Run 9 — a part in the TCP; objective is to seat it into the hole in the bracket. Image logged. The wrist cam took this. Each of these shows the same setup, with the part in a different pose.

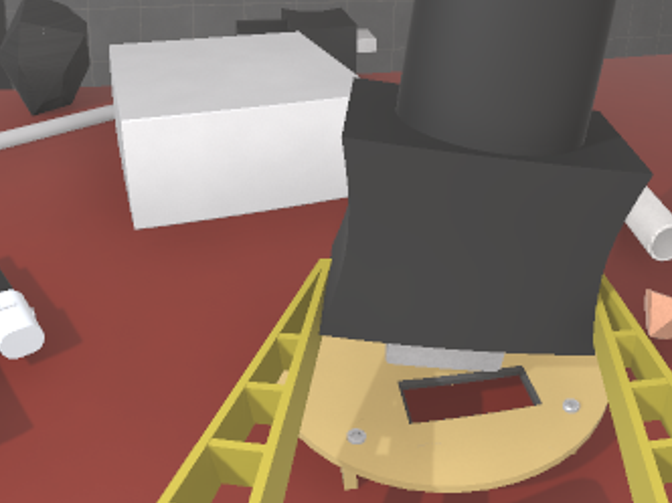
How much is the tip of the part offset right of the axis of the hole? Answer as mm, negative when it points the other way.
-7.5

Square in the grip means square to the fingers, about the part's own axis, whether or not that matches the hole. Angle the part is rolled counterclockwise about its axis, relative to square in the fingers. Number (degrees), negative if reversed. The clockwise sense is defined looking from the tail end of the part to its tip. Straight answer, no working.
5

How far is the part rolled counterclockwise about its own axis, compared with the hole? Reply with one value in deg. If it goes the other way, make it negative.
-10

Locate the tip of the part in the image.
[441, 356]

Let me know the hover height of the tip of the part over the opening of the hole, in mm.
9.9 mm

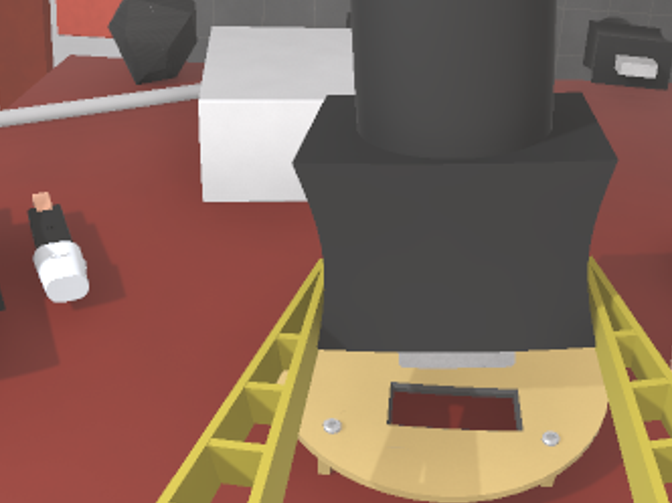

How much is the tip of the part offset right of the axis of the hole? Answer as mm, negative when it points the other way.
-1.5

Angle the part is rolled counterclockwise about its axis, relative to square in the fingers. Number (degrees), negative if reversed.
0

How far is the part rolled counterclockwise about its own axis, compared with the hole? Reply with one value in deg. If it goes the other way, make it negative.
-1

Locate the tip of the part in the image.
[456, 355]

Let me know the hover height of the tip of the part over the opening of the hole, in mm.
14.2 mm

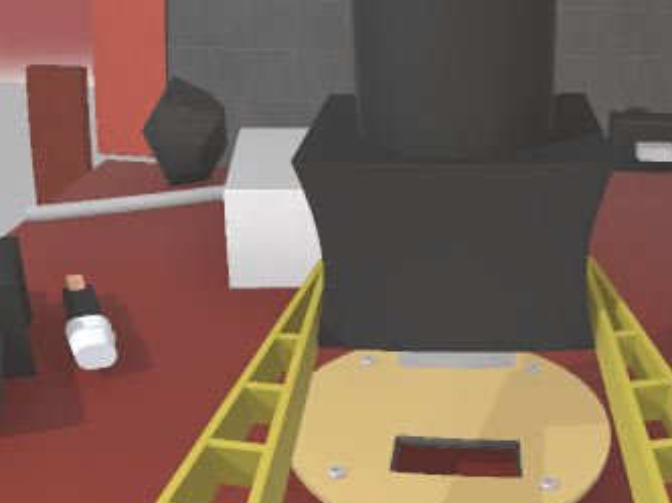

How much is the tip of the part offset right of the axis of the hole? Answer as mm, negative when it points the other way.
-1.2

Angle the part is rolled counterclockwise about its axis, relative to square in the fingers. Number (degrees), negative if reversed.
-1

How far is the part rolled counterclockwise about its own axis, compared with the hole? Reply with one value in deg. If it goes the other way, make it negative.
1

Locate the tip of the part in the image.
[457, 355]

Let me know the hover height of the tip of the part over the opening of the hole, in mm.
30.3 mm

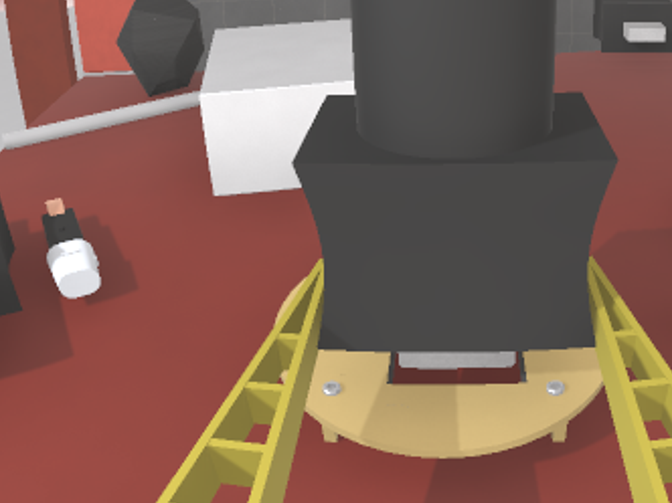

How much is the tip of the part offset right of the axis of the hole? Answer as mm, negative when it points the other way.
0.0

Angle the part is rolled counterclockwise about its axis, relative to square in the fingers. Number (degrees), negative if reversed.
0

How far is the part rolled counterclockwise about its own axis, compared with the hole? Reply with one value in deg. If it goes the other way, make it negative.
0

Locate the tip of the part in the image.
[456, 355]

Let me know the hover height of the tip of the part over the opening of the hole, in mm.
2.6 mm

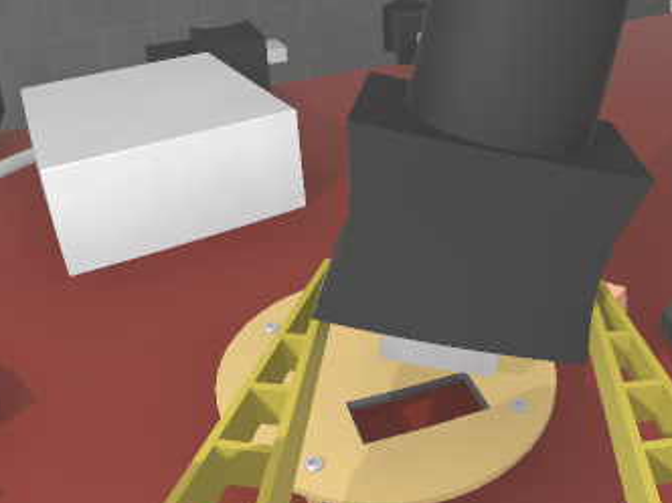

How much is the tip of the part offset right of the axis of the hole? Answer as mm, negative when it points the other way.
4.9

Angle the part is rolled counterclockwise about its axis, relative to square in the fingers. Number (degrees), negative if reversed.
0

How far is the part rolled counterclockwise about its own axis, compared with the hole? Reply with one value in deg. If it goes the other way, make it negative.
-23

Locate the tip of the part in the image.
[435, 356]

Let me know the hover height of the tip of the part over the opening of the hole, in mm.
15.1 mm

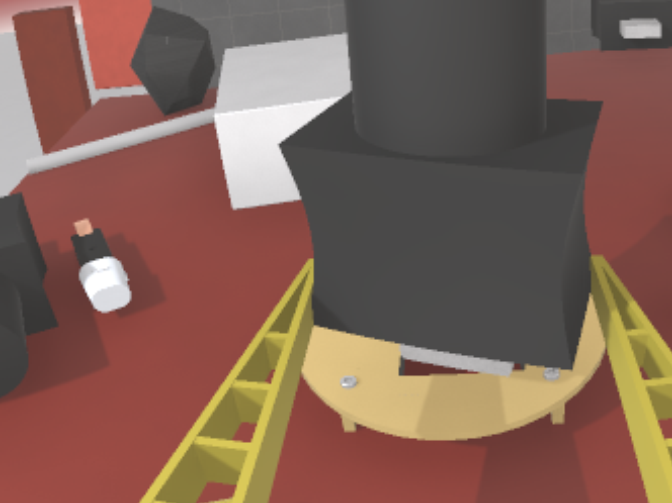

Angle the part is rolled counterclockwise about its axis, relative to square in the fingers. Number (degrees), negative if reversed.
-18

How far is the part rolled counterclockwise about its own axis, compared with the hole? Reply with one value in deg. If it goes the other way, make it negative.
-17

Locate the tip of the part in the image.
[460, 356]

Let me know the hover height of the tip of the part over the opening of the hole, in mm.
11.8 mm

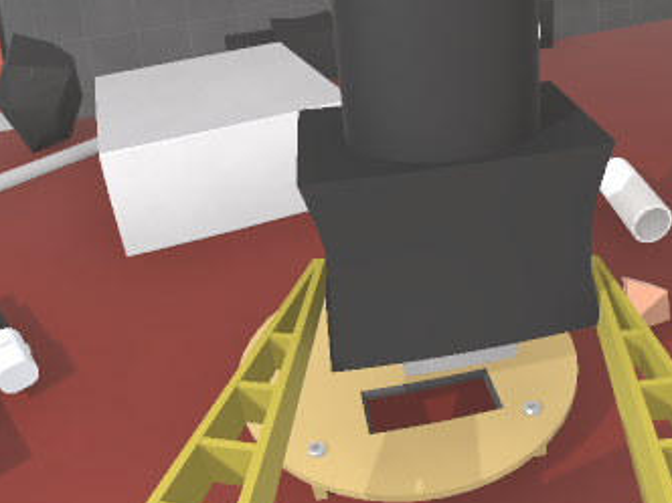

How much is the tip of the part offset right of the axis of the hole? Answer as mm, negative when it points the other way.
7.5

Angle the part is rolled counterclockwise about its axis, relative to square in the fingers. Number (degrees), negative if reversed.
12

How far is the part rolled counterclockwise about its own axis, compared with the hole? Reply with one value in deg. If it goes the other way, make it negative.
-2

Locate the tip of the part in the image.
[457, 355]

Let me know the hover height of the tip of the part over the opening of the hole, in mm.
11.6 mm

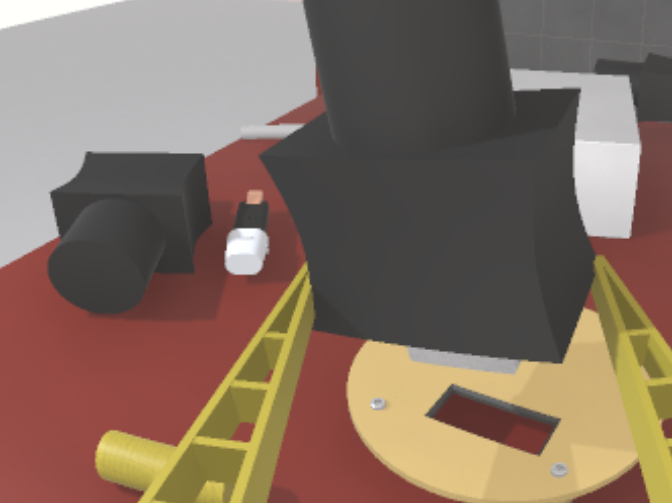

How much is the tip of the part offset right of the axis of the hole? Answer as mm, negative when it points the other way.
-6.7

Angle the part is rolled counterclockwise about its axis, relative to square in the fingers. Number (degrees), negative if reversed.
-22

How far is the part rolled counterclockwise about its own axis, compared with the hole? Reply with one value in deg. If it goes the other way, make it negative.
6

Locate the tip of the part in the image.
[469, 356]

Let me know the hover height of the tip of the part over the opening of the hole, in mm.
25.2 mm
